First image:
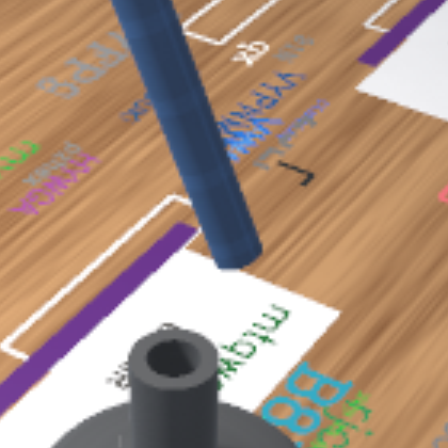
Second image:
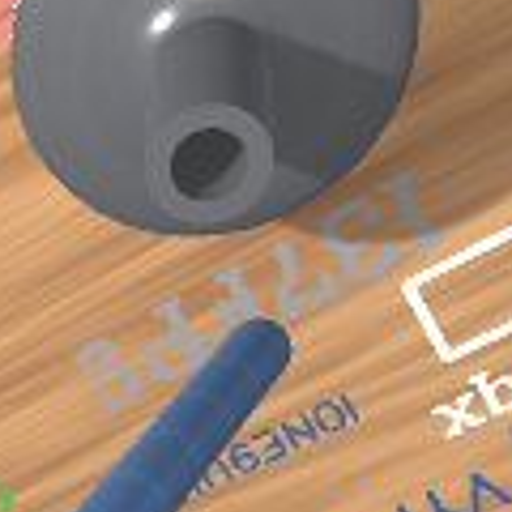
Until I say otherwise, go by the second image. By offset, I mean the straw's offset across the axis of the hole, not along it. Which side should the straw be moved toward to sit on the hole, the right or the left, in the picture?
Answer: left
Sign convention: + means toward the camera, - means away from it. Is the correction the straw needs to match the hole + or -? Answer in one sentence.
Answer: The correction is +.
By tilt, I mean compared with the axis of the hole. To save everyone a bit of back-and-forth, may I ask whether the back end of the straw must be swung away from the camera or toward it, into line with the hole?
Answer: Away
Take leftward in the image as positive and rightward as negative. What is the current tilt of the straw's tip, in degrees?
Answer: -14°
